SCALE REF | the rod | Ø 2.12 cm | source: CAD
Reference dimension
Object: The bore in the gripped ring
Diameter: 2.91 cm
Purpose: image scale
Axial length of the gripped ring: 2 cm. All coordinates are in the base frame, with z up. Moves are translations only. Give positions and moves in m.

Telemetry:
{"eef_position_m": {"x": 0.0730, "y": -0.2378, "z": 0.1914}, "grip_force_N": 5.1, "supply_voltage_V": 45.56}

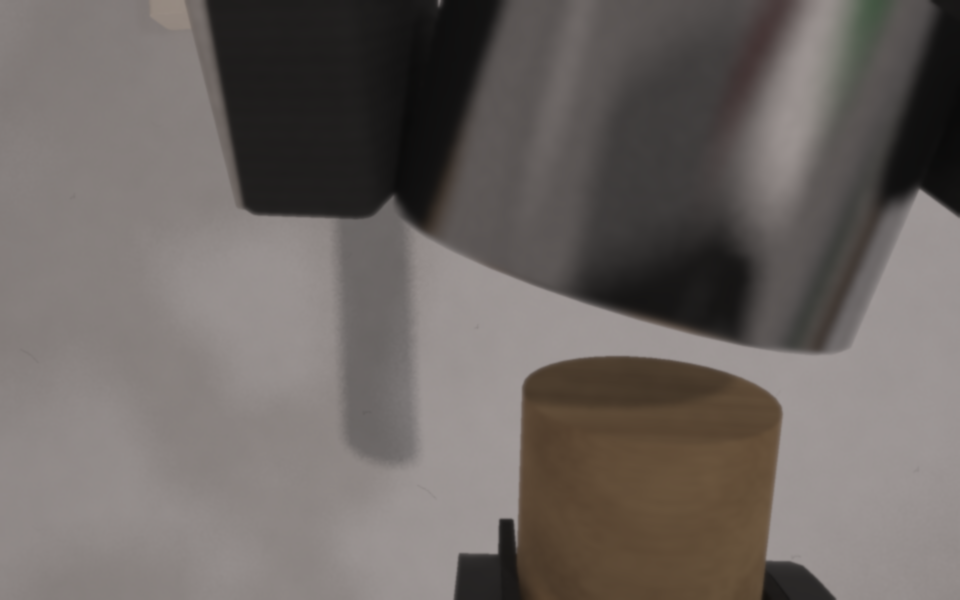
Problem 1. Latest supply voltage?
45.56 V
